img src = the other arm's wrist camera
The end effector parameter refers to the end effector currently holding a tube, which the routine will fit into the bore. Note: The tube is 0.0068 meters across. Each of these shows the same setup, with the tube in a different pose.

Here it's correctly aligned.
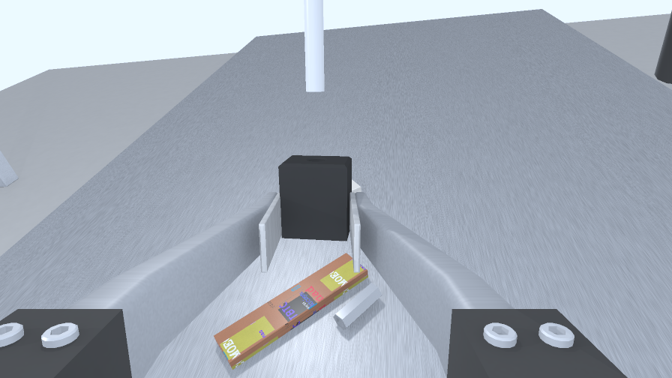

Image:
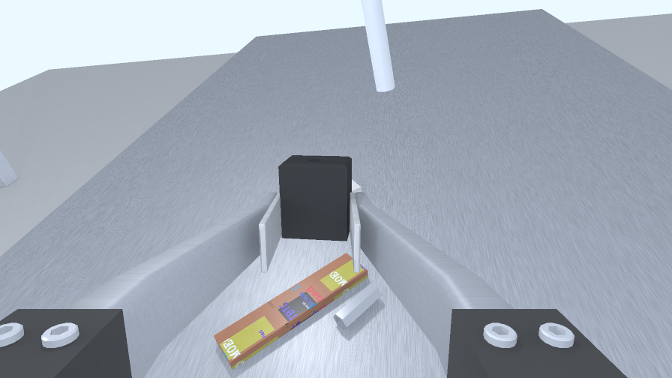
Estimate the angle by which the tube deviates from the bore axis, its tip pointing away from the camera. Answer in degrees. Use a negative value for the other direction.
15
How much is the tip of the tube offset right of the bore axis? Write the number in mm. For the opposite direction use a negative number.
26.1
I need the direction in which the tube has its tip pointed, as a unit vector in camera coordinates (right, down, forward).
[0.22, 0.84, 0.49]

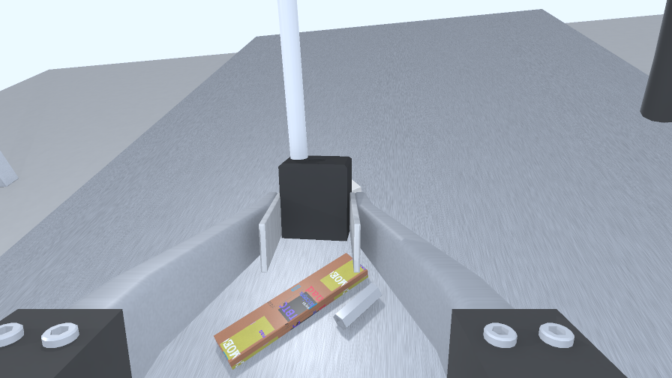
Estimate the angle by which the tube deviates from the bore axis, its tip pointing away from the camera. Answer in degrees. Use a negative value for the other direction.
3
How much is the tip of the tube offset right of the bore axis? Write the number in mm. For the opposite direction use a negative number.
-6.7
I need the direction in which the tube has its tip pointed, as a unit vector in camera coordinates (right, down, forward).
[0.05, 0.95, 0.32]

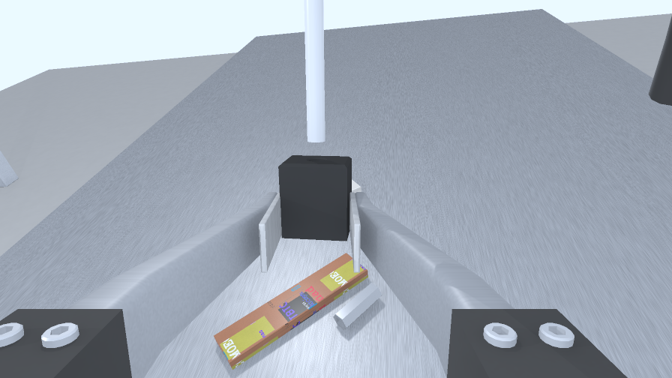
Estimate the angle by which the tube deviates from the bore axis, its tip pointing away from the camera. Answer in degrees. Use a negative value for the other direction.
0
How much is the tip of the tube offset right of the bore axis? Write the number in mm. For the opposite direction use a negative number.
0.0
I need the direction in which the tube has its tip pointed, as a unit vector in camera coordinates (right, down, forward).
[0.00, 0.96, 0.27]

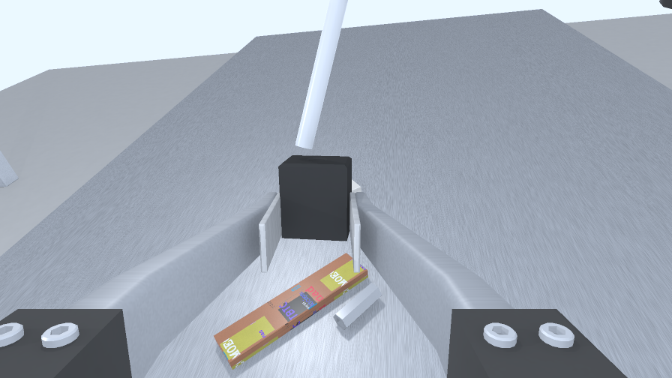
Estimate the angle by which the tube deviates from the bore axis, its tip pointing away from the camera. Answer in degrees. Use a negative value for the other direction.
-5
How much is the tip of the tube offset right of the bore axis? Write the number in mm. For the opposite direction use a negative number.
-5.0
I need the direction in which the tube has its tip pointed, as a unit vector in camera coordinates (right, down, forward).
[-0.25, 0.96, 0.15]

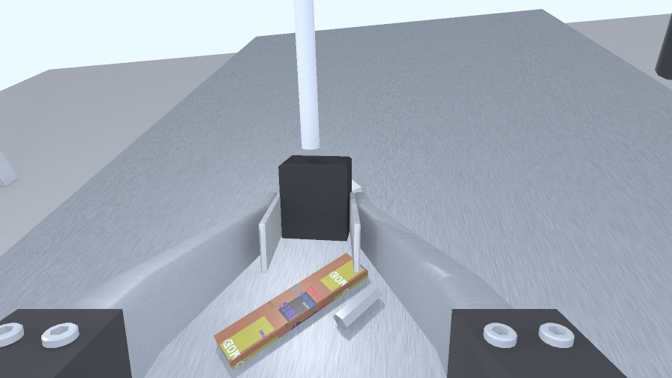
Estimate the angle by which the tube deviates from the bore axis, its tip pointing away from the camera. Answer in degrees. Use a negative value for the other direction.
3
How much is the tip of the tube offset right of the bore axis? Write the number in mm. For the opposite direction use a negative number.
-2.1
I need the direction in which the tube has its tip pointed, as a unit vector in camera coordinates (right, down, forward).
[0.03, 0.95, 0.33]

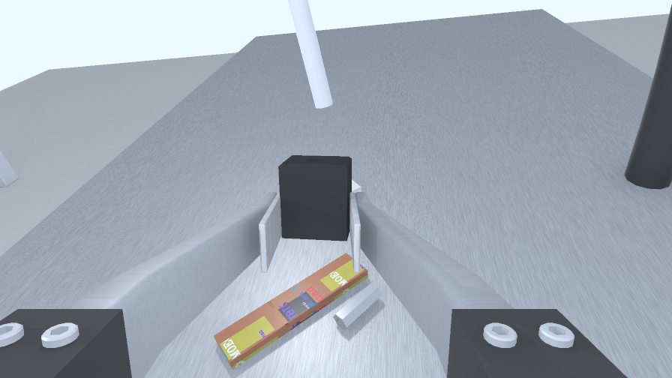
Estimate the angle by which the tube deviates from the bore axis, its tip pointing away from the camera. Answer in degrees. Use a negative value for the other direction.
11
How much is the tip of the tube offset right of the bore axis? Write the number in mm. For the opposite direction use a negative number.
3.3
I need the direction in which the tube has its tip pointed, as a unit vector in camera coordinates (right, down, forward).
[0.23, 0.87, 0.44]

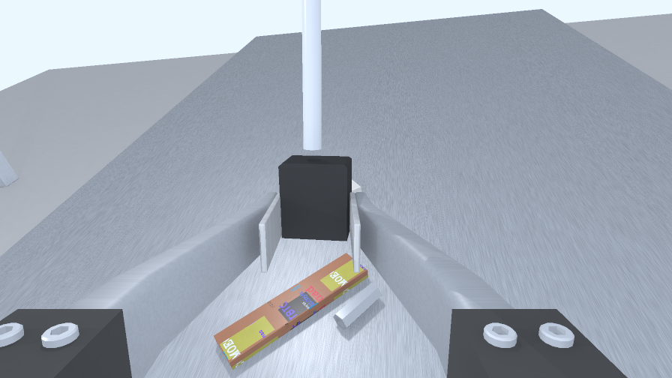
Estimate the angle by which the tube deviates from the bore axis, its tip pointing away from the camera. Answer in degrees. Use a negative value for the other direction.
-1
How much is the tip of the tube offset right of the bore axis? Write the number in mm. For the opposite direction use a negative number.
-1.5
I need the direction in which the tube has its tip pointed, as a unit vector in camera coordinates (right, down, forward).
[-0.01, 0.97, 0.25]
